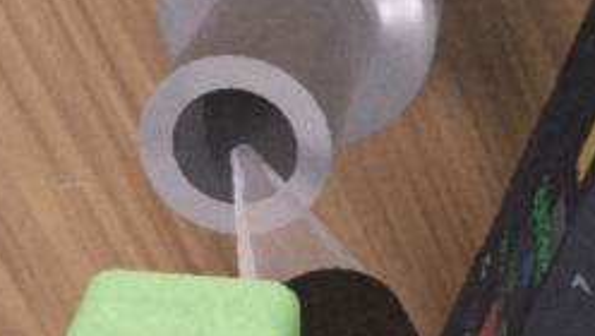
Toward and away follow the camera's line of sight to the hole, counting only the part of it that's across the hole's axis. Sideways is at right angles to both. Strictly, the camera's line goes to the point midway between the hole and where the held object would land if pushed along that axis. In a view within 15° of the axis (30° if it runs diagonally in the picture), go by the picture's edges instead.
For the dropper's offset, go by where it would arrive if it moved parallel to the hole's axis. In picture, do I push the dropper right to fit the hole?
No
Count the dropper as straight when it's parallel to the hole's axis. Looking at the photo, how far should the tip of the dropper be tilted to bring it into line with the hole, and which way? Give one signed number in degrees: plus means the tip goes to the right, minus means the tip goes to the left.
17°
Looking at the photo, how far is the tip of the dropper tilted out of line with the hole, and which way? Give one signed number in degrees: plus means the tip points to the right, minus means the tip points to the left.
-17°
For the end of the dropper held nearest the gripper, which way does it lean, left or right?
right
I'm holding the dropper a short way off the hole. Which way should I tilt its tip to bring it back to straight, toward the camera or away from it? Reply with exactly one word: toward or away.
toward
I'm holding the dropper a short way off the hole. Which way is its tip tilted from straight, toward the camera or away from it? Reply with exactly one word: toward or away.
away
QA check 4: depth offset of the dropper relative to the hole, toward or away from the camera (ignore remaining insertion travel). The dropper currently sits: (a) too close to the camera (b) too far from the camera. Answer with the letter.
a
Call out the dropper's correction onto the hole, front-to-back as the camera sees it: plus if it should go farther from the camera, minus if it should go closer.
+2.9 mm
